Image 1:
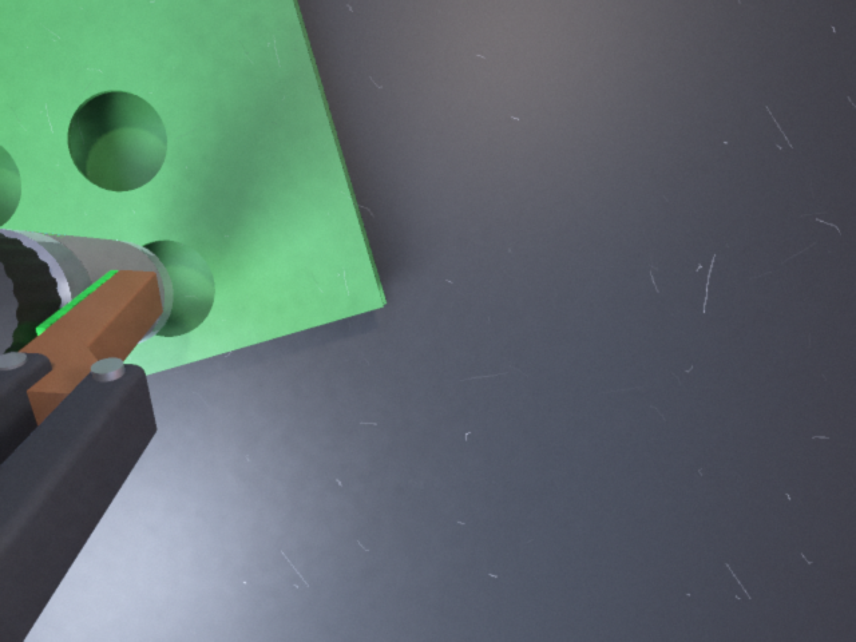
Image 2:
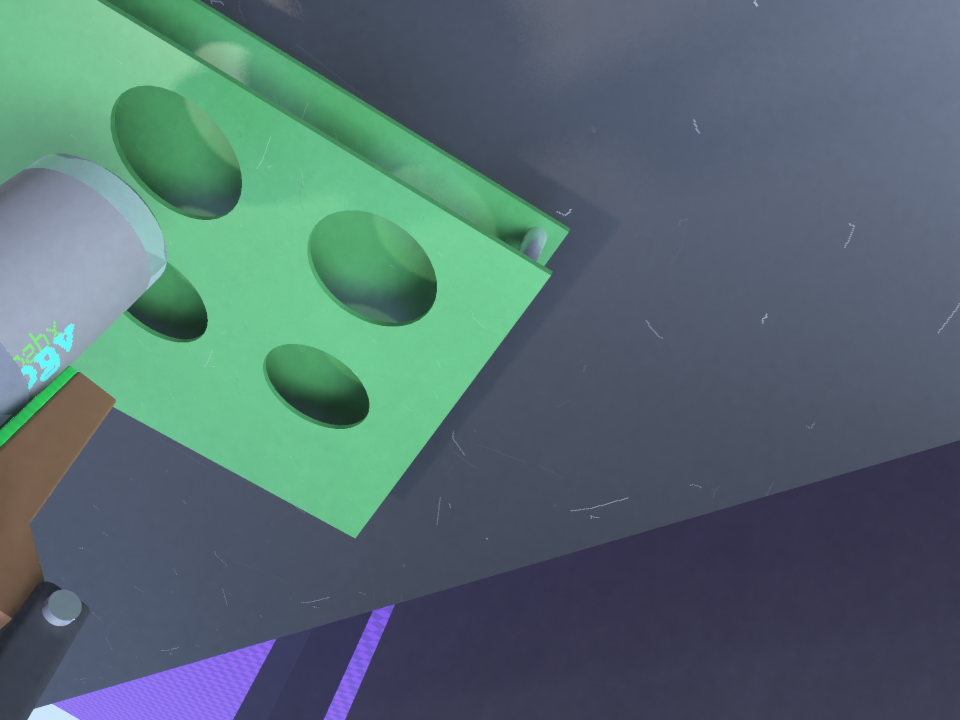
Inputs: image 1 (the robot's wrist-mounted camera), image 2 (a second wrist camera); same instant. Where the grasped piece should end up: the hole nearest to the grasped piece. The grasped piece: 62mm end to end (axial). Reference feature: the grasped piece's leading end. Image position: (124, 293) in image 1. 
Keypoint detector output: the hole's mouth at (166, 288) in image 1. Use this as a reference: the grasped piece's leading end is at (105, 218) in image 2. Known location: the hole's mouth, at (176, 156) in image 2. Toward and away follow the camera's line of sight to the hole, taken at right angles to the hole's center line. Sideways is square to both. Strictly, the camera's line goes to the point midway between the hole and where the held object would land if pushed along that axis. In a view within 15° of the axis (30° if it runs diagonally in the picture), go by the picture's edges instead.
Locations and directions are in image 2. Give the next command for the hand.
It's lined up and straight, so push it straight in.
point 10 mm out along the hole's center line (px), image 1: (152, 289)
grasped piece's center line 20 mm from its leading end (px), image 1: (82, 296)
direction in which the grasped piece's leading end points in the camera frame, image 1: [-0.01, -0.09, 1.00]
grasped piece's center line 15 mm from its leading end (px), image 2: (52, 261)
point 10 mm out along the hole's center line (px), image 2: (149, 178)
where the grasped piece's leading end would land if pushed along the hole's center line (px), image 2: (179, 157)
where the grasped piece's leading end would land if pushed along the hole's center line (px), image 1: (164, 290)
